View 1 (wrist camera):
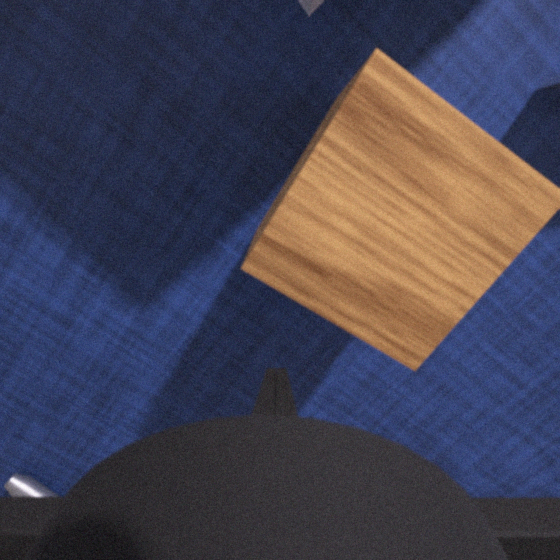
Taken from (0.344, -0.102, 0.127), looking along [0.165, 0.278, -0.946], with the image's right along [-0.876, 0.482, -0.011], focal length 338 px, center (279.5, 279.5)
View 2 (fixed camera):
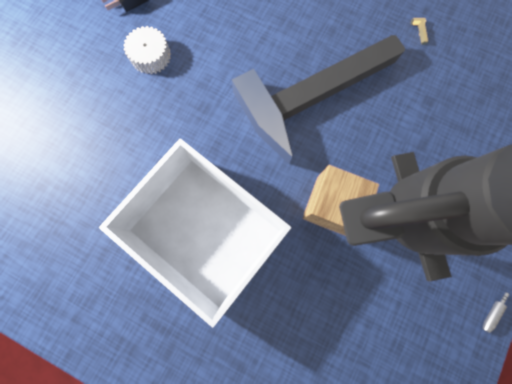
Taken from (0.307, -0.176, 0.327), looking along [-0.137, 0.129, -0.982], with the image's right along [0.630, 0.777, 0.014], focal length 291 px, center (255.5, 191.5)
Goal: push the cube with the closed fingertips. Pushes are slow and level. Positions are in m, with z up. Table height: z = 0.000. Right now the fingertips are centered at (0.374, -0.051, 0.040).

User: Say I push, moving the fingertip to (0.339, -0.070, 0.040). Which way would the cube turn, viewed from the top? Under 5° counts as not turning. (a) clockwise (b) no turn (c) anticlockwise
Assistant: b
